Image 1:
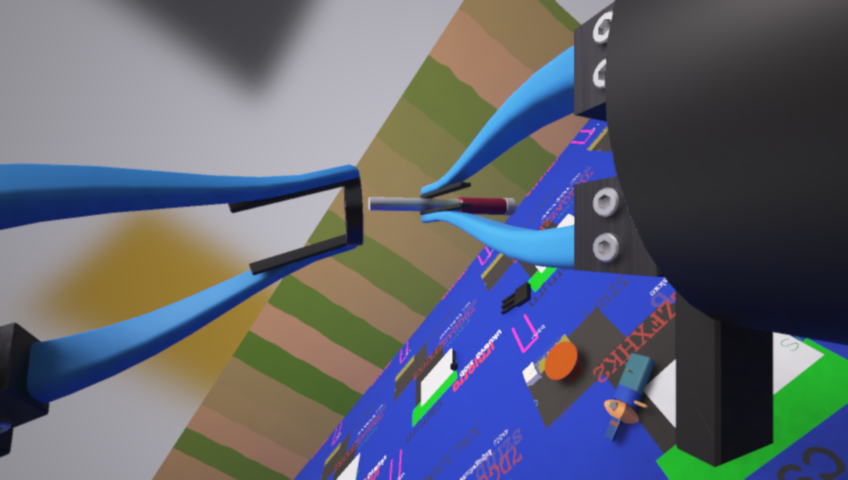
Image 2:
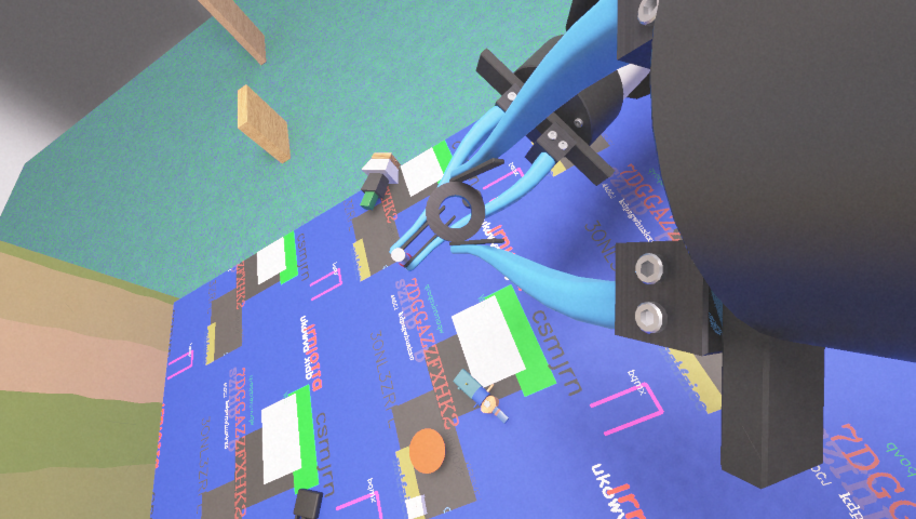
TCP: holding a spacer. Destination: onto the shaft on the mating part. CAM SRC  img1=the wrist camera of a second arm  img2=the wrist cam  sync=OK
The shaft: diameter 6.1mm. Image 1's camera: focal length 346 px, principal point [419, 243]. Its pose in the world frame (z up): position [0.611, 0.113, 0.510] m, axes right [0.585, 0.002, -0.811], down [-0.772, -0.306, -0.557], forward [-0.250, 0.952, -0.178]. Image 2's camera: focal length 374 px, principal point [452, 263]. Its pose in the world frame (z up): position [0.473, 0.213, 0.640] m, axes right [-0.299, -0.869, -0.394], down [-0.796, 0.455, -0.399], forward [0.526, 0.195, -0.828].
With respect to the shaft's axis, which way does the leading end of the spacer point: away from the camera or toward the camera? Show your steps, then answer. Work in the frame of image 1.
If it were straight, the spacer would be seen about 84° from end-on
It's seen about 87° from end-on
Its rear end leans 87 - 84 = 3° away from the camera, so its leading end points toward the camera
=> Toward
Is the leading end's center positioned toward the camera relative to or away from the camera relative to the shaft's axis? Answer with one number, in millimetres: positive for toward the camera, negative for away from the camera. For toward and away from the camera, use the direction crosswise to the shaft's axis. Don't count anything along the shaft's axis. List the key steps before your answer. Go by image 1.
Leading end at [360, 209], shaft at [369, 203]
Gap along the axis ≈ 7.0 mm
Pushed straight on, it lands at [380, 209]
Its miss has a component of 10.9 px toward the camera
Scale that way ≈ 0.35 px/mm
Offset = 10.9 / 0.35 = 31.1 mm
=> +31.1
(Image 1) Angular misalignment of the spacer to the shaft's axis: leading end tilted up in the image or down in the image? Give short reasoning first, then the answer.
Leading end at [360, 209]
10 mm back along its center line: [331, 210]
If it were straight, that would be at [331, 209]
The difference has a component of 1.4 px down in the image
At about 2.88 px/mm, that's 1.4 / 2.88 = 0.5 mm
Its rear end leans asin(0.5 / 10) = 3° that way, so its leading end points up in the image
=> Up
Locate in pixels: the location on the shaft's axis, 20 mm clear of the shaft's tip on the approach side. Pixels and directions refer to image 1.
[322, 202]
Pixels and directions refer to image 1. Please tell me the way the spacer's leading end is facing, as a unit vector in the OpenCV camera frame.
[0.97, -0.05, 0.22]
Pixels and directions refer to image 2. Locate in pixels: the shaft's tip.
[398, 254]
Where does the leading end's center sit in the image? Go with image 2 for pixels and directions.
[454, 213]
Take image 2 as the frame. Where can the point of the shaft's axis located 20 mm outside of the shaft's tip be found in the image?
[393, 251]
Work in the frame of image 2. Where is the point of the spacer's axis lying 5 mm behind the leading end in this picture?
[455, 211]
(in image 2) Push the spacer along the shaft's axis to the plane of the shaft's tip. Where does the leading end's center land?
[454, 215]
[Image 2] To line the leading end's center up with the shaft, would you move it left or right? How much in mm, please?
Left, 25.4 mm
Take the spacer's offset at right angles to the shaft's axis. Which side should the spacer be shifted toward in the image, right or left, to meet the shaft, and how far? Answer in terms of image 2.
Left, 25.4 mm
